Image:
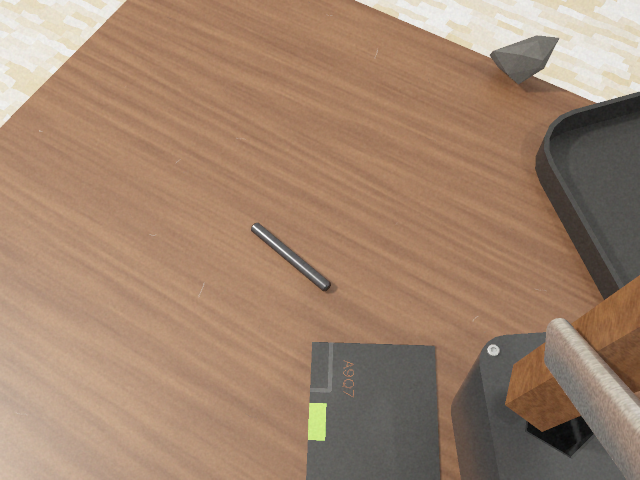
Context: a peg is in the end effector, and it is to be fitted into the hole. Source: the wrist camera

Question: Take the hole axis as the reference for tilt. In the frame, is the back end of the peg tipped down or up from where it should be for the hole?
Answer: down

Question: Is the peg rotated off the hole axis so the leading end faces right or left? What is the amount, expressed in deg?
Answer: 7 degrees left

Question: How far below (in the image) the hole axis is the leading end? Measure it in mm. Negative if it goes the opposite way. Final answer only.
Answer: -3.1

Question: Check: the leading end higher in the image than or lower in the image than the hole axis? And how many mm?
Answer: 3.1 mm higher

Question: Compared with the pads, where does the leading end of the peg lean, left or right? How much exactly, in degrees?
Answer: 7 degrees left

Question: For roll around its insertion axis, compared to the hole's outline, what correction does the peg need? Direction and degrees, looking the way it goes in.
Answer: Counterclockwise 4°

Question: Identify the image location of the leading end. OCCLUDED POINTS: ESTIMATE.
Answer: [537, 394]

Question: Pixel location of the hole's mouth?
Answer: [562, 415]

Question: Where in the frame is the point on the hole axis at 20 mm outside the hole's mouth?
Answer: [581, 399]

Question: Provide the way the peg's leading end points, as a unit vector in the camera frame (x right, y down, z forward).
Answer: [-0.10, 0.41, 0.91]

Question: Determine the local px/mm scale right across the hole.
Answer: 3.1

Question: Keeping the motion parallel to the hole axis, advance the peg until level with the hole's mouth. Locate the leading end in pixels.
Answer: [526, 406]

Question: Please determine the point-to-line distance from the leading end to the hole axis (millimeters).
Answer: 11.9
